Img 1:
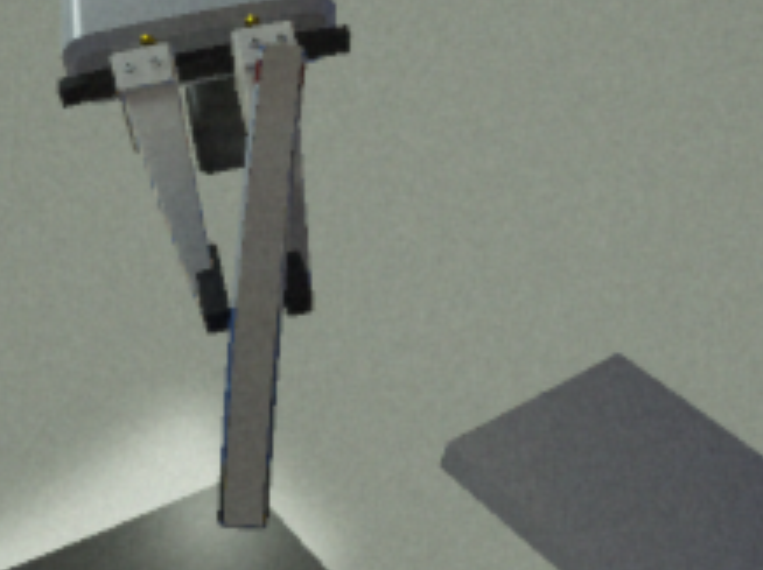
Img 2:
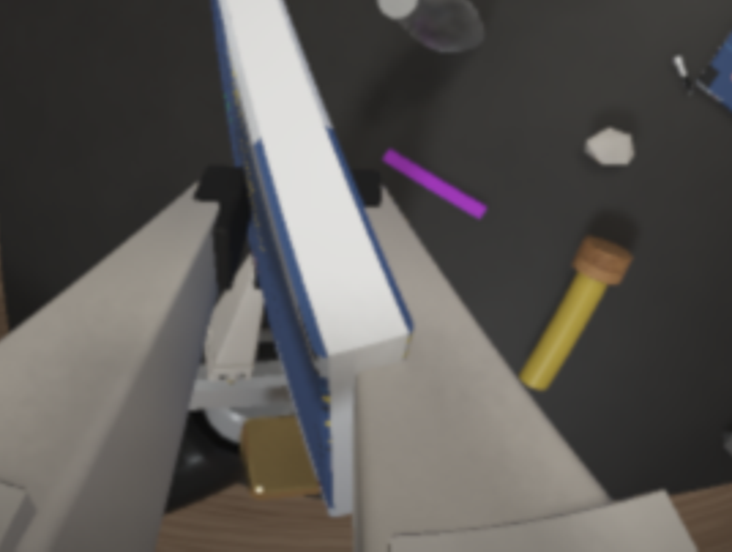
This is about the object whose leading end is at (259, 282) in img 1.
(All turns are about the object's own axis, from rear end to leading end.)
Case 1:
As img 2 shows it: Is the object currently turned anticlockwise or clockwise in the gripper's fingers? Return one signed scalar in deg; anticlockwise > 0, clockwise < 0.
17

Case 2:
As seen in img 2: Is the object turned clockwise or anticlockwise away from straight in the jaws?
anticlockwise

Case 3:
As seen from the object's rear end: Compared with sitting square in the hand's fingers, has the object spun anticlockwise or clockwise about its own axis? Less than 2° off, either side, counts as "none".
anticlockwise
